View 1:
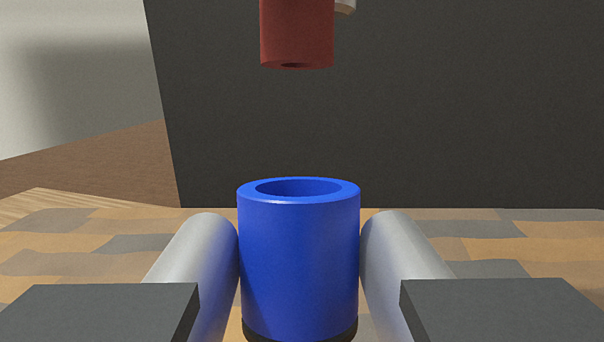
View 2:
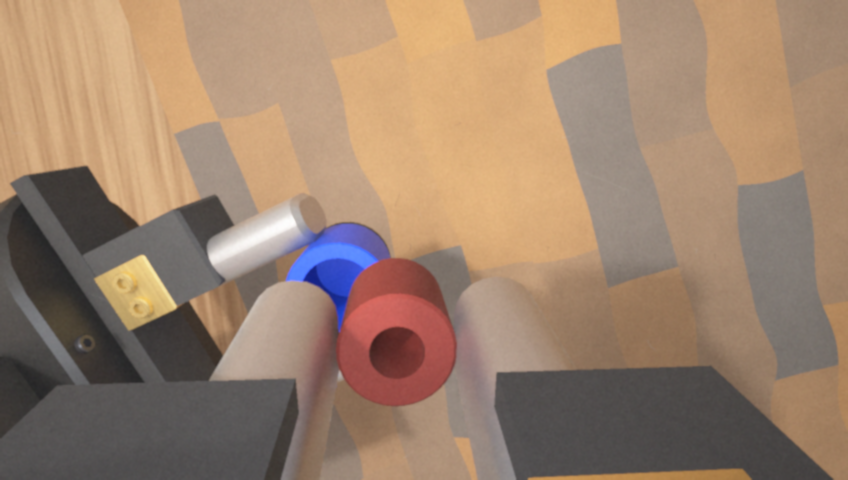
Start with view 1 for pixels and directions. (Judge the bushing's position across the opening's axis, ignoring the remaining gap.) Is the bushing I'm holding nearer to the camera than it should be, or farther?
It's farther than it should be.
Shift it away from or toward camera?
Toward
